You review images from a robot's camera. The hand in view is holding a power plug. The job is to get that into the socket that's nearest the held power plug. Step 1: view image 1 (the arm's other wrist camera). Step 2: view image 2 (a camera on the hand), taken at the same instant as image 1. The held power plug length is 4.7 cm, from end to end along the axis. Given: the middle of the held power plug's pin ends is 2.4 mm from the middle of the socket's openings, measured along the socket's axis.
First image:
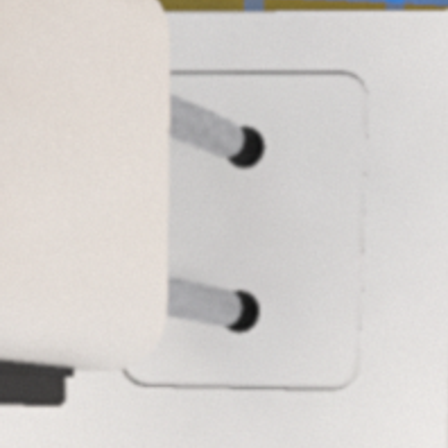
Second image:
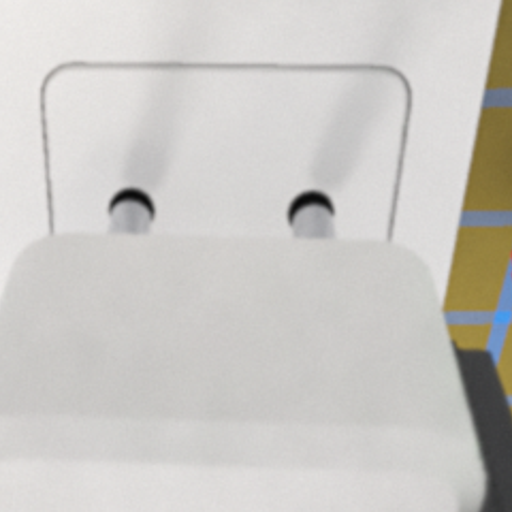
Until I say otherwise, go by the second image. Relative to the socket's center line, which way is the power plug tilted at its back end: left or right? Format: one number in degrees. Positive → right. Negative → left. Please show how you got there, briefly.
Tip at [221, 220]
30 mm back along its center line: [216, 395]
If it were straight, that would be at [224, 367]
The difference has a component of 9.6 px left
At about 12.22 px/mm, that's 9.6 / 12.22 = 0.8 mm
Its back end leans asin(0.8 / 30) = 2° that way, so its tip points right
Answer: -2

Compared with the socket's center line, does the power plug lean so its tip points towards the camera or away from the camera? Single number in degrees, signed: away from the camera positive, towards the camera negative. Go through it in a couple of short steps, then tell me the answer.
If it were straight, the power plug would be seen about 22° from end-on
It's seen about 27° from end-on
Its back end leans 27 - 22 = 5° away from the camera, so its tip points towards the camera
Answer: -5
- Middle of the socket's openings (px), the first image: [242, 229]
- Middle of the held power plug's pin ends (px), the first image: [225, 223]
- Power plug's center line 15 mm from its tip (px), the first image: [116, 188]
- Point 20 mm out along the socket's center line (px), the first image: [78, 177]
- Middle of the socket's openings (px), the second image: [221, 211]
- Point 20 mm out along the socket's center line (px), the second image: [222, 297]
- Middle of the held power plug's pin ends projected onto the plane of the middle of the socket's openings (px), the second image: [221, 212]
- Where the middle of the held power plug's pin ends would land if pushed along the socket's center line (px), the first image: [242, 229]
